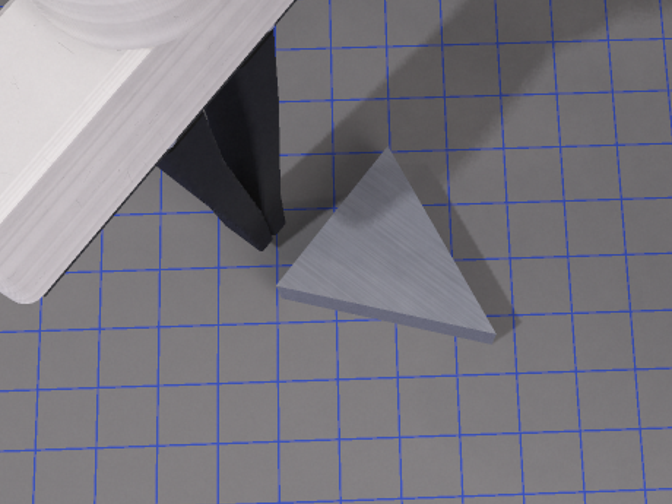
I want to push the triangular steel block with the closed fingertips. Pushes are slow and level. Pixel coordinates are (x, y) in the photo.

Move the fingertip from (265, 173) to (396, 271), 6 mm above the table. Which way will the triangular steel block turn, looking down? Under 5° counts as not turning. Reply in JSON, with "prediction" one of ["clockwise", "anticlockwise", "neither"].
{"prediction": "neither"}
